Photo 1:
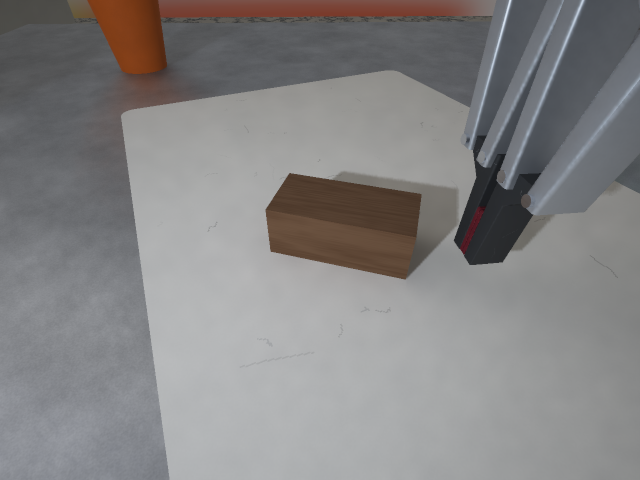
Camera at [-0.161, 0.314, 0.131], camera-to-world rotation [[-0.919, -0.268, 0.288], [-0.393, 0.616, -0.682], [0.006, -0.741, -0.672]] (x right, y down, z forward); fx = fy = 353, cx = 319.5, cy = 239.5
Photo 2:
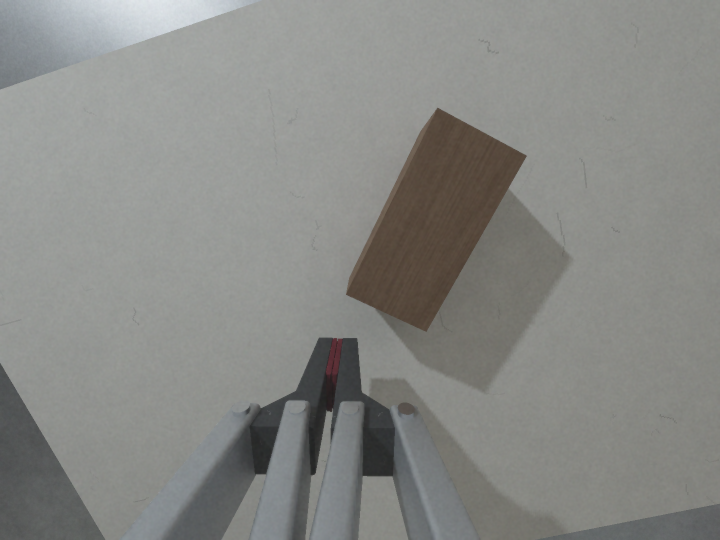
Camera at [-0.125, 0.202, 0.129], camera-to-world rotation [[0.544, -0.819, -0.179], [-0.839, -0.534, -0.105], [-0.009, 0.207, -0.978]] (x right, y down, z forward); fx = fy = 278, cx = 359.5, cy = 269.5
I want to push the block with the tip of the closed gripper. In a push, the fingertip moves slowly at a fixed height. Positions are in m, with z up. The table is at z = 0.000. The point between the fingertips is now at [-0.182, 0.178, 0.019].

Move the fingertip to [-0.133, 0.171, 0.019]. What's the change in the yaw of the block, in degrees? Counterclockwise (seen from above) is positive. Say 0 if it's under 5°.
14

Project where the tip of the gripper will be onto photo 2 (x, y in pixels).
[417, 269]

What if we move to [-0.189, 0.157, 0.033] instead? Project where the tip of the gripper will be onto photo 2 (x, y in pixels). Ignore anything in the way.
[371, 411]

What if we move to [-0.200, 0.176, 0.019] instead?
[320, 386]
